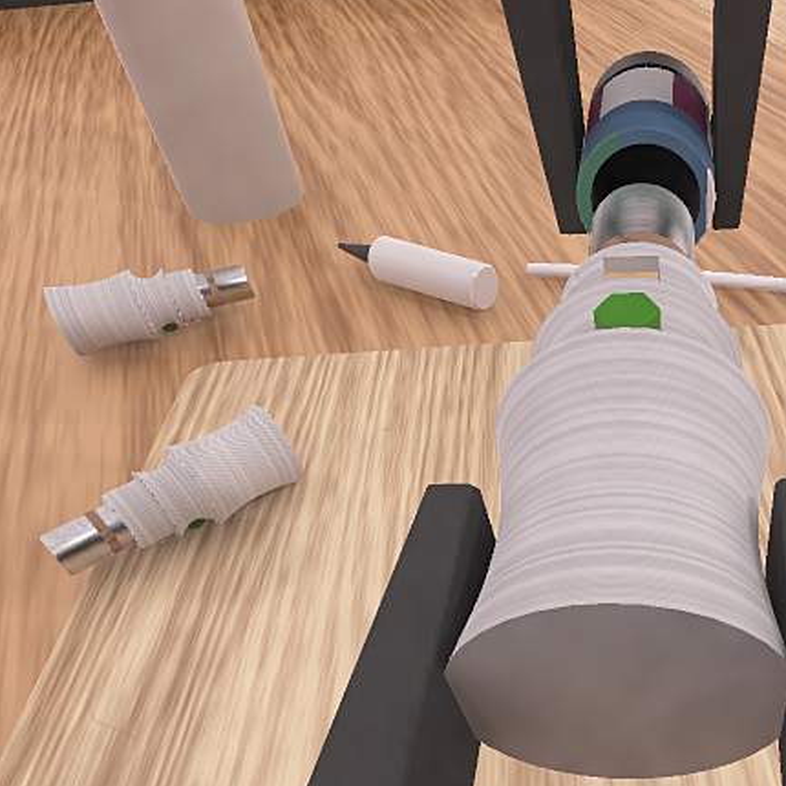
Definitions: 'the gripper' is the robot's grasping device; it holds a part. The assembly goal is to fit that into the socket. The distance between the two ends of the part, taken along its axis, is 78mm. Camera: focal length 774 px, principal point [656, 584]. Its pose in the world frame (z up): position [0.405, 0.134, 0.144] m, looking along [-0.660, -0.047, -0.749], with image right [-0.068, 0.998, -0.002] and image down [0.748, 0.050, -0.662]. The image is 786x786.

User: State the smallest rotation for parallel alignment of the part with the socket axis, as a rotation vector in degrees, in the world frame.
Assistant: [0, 0, 0]

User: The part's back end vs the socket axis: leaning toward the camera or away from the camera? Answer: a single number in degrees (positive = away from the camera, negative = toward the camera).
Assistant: 0
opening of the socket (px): [645, 201]
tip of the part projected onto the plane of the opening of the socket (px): [644, 195]
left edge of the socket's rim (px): [590, 197]
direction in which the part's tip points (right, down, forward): [0.01, -0.80, 0.61]

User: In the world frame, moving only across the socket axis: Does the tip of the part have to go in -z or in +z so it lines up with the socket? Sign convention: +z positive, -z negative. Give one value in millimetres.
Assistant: -0.9
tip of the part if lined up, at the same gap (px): [643, 238]

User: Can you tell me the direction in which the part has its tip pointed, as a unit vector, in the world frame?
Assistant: [-1.00, -0.06, 0.07]
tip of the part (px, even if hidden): [642, 233]
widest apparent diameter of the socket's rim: 111 px
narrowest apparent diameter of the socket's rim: 109 px
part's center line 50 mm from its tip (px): [632, 474]

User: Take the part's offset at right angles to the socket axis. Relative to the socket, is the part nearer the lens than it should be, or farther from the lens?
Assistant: Nearer

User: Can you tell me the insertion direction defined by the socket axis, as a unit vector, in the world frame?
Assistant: [-1.00, -0.05, 0.07]
